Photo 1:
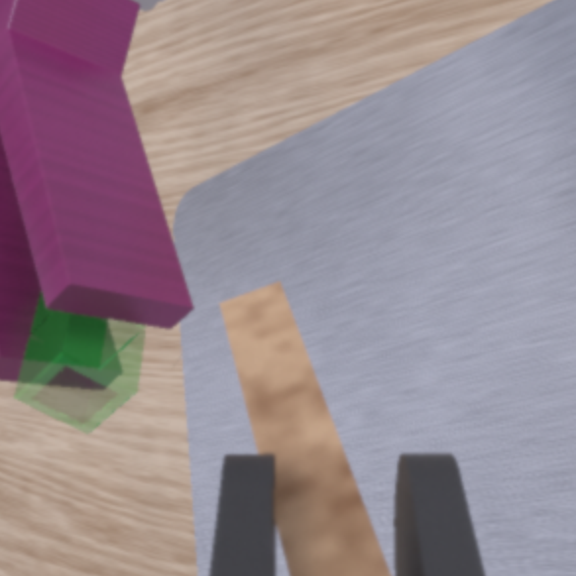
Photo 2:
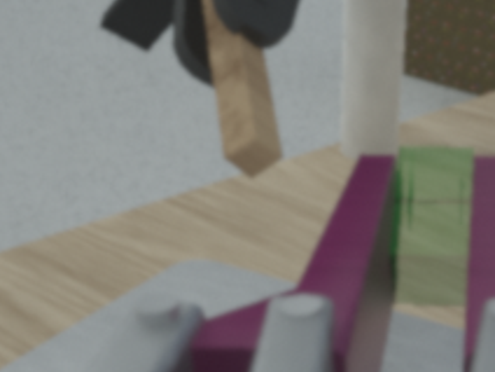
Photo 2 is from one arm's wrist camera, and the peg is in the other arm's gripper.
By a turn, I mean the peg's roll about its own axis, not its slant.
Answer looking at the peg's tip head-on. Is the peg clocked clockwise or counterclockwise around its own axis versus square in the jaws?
Clockwise
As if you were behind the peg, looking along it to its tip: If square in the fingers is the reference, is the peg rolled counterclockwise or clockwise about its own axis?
Counterclockwise
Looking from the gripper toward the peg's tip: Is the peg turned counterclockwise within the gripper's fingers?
Yes
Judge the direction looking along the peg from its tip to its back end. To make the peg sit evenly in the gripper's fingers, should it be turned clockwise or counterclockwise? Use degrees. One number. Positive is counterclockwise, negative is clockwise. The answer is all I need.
17
